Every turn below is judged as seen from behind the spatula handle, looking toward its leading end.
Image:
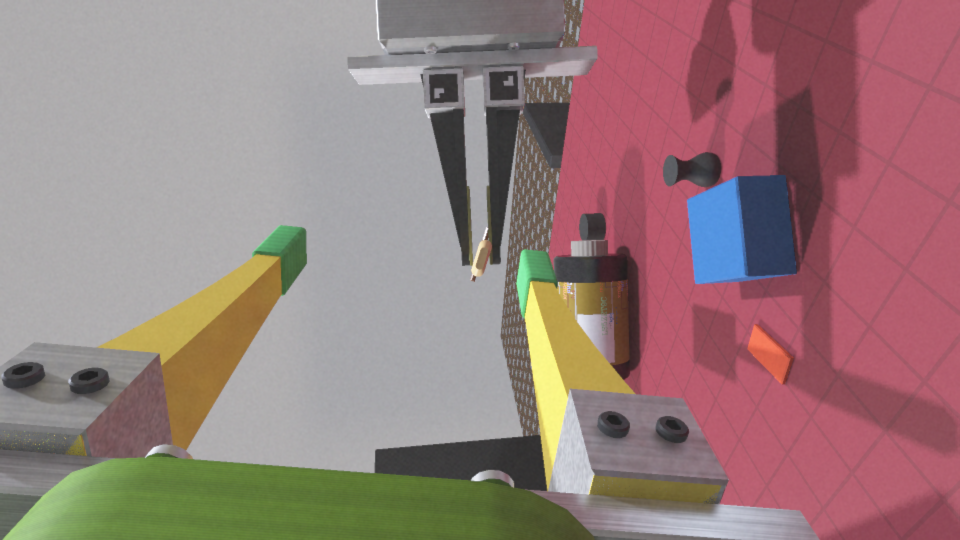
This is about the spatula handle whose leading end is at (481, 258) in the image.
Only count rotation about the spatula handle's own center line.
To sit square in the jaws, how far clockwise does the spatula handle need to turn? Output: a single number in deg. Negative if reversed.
20
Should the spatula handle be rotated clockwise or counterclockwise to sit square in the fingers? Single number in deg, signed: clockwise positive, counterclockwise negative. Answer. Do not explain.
20
